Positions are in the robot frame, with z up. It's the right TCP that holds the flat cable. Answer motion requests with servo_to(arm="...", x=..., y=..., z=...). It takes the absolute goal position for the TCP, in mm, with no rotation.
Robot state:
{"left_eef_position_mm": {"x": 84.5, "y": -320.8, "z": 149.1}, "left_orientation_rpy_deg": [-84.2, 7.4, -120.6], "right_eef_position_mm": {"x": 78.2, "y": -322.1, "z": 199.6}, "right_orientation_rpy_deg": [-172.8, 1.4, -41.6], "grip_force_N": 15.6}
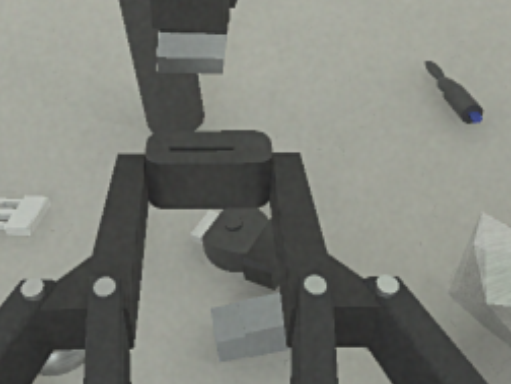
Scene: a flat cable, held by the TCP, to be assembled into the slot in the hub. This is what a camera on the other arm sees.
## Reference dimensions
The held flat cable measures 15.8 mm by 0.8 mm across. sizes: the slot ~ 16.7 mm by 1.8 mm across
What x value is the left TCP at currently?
84.5 mm
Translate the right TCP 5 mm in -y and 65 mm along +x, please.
servo_to(arm="right", x=143.2, y=-327.1, z=199.6)
